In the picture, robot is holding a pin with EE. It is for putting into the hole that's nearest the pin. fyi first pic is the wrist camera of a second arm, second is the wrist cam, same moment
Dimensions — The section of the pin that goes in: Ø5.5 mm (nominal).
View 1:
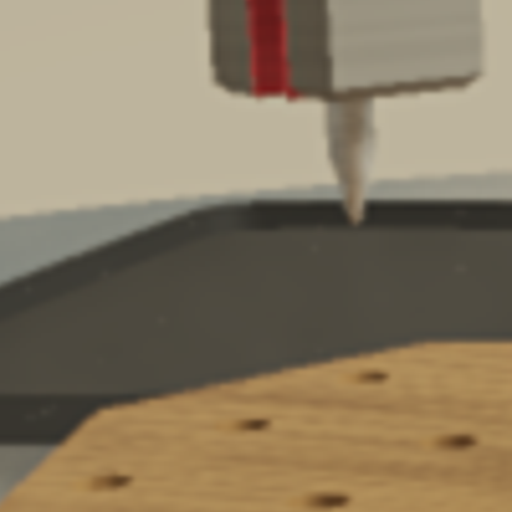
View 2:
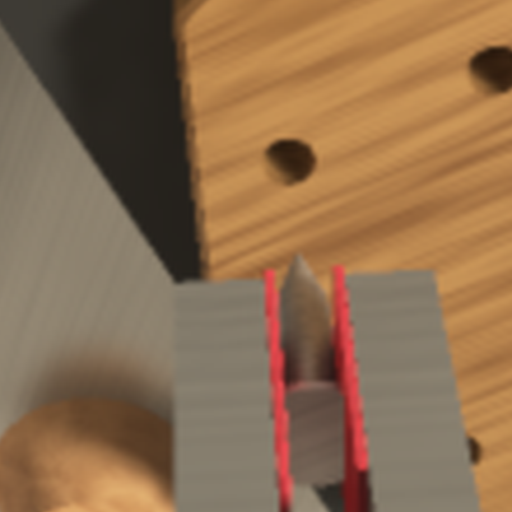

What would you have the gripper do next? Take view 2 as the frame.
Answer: It's lined up and straight, so push it straight in.
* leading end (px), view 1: (355, 222)
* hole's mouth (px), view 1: (363, 377)
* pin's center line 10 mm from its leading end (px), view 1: (350, 135)
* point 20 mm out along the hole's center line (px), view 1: (354, 207)
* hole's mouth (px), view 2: (288, 162)
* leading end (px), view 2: (297, 257)
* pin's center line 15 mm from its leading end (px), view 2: (305, 346)
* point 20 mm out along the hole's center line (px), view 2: (298, 267)
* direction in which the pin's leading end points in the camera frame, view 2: [-0.05, -0.62, 0.78]
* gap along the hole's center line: 18.3 mm
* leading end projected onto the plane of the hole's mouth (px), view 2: (288, 161)
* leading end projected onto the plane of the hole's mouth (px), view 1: (364, 377)
